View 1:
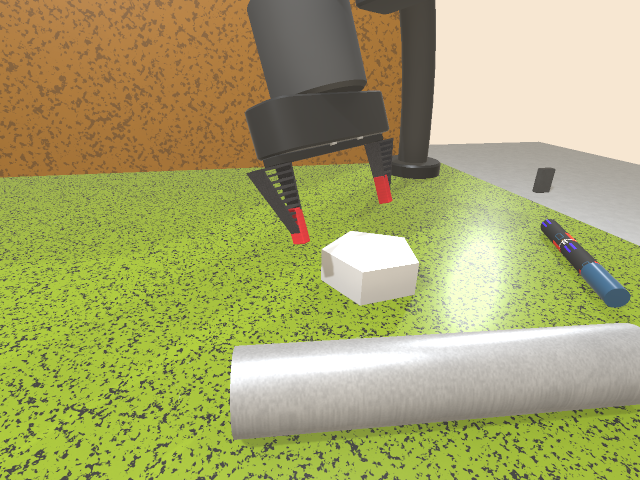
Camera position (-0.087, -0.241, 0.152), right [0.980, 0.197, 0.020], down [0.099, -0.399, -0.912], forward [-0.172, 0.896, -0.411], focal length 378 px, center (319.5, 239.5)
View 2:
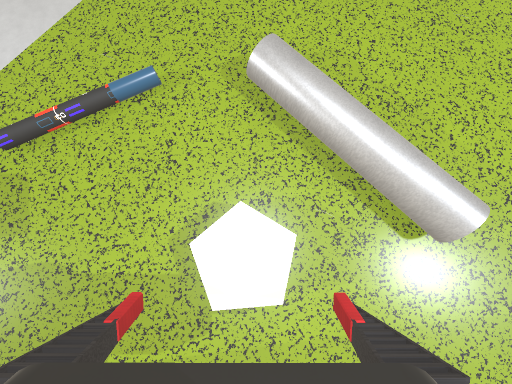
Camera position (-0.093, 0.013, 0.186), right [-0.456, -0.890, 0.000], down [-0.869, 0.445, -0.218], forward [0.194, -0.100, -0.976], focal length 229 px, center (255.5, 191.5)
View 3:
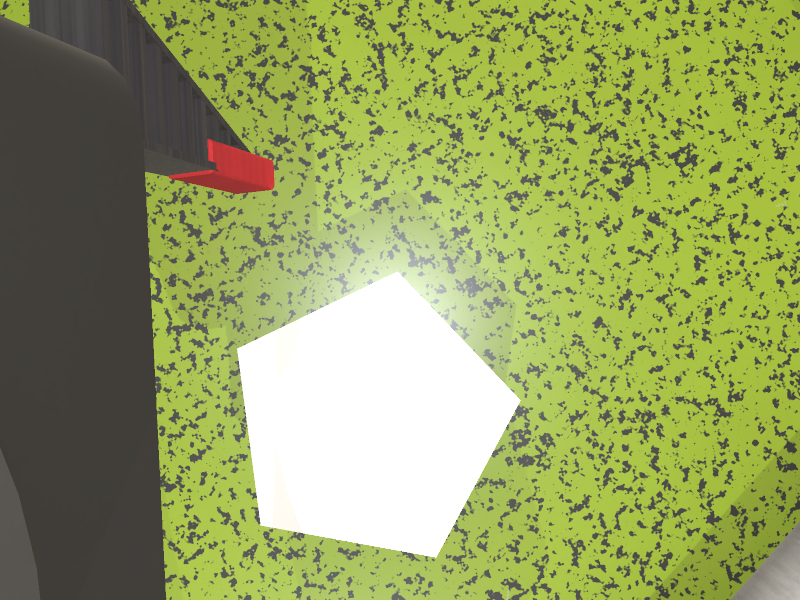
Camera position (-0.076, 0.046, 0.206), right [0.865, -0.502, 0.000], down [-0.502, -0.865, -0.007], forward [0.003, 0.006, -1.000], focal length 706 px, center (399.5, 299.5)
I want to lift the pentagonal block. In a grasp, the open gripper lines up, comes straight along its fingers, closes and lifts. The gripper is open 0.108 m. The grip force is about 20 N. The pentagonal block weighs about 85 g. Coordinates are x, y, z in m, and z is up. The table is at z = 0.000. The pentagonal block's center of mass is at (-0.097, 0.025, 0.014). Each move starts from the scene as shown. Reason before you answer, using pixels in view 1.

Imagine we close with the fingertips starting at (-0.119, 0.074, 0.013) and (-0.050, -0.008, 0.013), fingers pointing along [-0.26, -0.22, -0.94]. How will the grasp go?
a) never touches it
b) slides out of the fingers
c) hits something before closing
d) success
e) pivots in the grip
Open fingertips: (350, 237) and (435, 295)
Their height above the table: 0.013 m
Way in: clear.
The fingers overlap it by 0.016 m from their tips.
Width at the pads: 0.064 m
Once gripped, the pads press on it about 20° from head-on.
Weight: about 85 g
Center of mass: (370, 264)
The pads can hold that.
Answer: d

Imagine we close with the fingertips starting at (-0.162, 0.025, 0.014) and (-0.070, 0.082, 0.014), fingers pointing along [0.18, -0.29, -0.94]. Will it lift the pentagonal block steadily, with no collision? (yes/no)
Open fingertips: (290, 254) and (405, 238)
Their height above the table: 0.014 m
Way in: clear.
The fingers overlap it by 0.013 m from their tips.
They meet a corner or a slope.
That's too steep for friction to hold.
Answer: no

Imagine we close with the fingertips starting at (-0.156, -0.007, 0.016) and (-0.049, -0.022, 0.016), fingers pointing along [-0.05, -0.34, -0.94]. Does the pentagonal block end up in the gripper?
Open fingertips: (286, 272) and (438, 302)
Their height above the table: 0.016 m
Way in: clear.
The fingers overlap it by 0.013 m from their tips.
They meet a corner or a slope.
That's too steep for friction to hold.
Answer: No.

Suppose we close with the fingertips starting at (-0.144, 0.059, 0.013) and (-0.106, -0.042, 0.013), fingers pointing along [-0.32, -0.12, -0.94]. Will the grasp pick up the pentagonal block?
Open fingertips: (319, 242) and (348, 312)
Their height above the table: 0.013 m
Way in: clear.
The fingers overlap it by 0.017 m from their tips.
They meet a corner or a slope.
That's too steep for friction to hold.
Answer: No.
